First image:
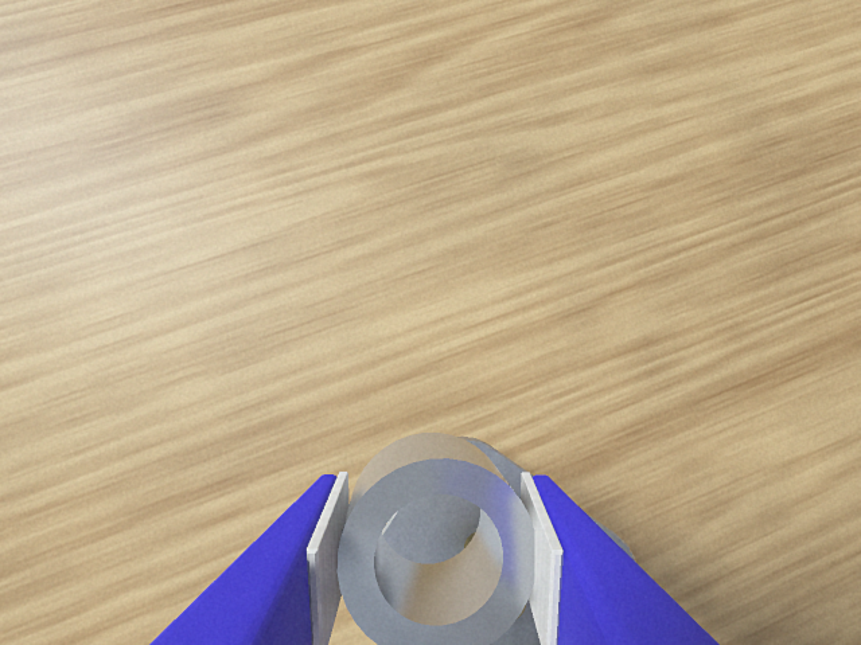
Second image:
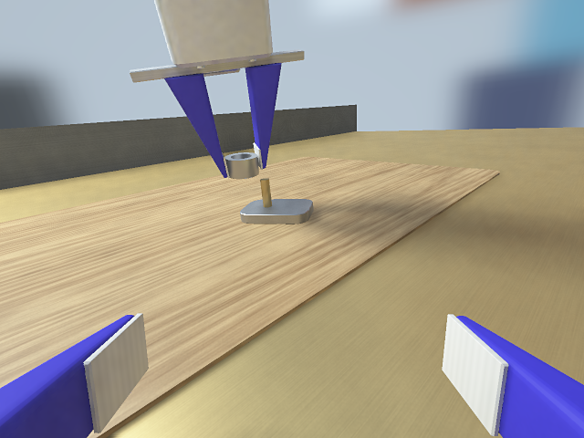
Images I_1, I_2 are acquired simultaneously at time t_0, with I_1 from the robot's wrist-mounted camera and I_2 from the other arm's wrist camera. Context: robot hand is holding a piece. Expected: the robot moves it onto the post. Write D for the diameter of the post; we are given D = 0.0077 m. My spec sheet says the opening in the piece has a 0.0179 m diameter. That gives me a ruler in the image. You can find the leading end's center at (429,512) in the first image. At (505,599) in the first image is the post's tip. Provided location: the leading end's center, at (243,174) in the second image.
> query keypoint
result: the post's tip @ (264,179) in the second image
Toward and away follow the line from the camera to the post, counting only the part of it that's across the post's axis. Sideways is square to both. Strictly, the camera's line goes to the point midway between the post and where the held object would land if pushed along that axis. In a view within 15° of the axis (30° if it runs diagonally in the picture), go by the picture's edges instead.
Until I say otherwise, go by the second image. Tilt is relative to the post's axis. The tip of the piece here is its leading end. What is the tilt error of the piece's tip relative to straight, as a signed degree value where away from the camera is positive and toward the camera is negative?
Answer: +6.2°
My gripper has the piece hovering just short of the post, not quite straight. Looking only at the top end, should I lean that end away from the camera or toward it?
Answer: Away from the camera.
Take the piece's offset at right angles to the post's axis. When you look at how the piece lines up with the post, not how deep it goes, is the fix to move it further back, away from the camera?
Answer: No
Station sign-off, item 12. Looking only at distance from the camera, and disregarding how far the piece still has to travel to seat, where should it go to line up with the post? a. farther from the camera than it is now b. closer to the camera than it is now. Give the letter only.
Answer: b
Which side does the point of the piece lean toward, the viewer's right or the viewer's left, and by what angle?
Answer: The viewer's left, 1.6°
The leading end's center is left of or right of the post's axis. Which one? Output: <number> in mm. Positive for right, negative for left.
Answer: -17.2
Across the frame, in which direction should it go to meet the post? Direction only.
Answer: right
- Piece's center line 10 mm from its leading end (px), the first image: (435,539)
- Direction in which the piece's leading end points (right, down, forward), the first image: [-0.08, 0.02, 1.00]
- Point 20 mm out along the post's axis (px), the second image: (261,155)
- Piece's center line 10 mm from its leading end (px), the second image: (242,162)
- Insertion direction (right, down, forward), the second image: [0.08, 0.93, 0.35]
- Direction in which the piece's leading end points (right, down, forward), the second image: [0.04, 0.89, 0.45]
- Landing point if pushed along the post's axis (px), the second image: (244,178)
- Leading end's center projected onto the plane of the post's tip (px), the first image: (428,505)
